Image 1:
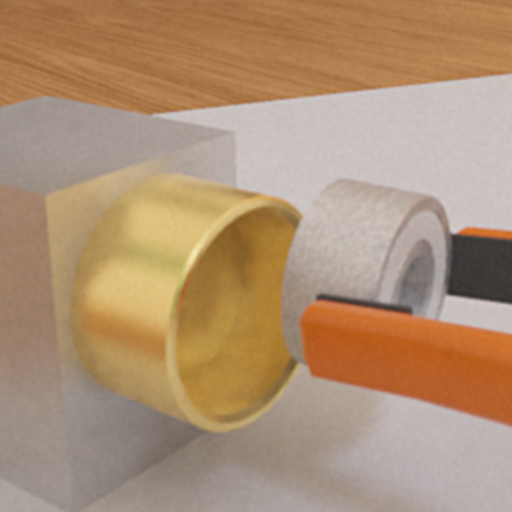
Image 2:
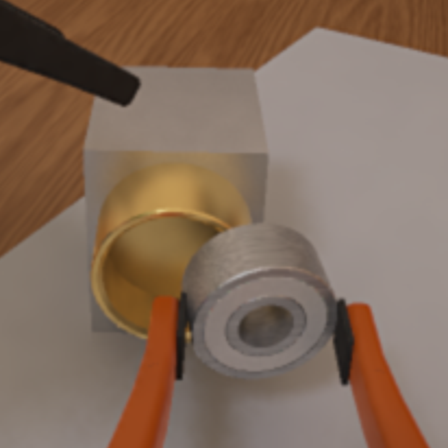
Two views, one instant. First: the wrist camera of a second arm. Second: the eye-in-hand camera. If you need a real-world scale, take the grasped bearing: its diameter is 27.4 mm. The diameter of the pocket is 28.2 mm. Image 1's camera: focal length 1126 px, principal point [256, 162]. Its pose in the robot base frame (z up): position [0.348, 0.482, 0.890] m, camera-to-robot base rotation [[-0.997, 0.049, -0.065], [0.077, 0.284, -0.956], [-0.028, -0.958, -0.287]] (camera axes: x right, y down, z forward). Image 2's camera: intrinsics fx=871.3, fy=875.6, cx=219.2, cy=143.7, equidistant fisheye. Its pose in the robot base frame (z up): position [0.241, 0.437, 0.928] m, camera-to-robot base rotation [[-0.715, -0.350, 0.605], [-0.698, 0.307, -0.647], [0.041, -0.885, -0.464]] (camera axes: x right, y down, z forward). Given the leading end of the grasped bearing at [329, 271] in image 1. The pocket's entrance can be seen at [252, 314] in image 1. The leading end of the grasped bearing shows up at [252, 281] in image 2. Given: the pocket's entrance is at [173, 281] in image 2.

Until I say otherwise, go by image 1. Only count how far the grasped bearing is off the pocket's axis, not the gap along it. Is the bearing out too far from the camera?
Yes
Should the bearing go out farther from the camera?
No
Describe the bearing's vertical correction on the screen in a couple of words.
Move it down
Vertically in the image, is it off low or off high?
High
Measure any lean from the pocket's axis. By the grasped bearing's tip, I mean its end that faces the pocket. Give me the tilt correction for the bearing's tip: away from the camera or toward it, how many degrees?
Away from the camera, 8°
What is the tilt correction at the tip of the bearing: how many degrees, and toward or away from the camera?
8° away from the camera
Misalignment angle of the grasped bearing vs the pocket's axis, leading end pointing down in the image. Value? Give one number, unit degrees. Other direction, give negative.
1
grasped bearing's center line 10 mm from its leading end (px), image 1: [393, 287]
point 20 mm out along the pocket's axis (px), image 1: [376, 353]
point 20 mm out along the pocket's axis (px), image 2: [173, 348]
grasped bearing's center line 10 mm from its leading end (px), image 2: [262, 315]
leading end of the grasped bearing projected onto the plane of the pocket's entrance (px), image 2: [251, 275]
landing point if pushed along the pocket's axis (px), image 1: [317, 268]
